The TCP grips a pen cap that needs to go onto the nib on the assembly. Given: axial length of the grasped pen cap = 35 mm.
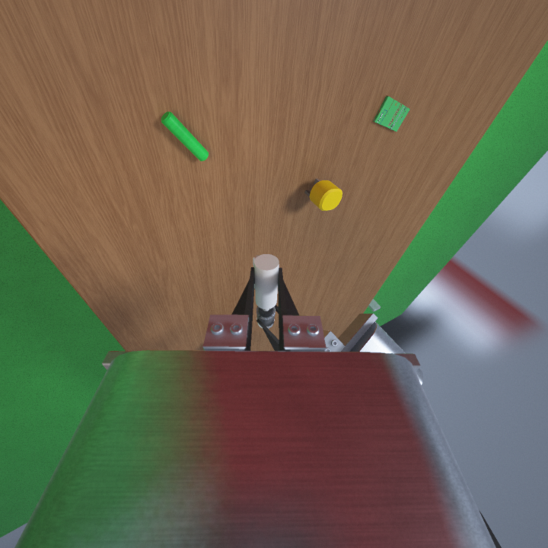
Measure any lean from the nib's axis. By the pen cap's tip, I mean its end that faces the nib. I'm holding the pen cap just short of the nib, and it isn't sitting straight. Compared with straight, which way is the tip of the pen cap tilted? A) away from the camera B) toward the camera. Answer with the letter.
B
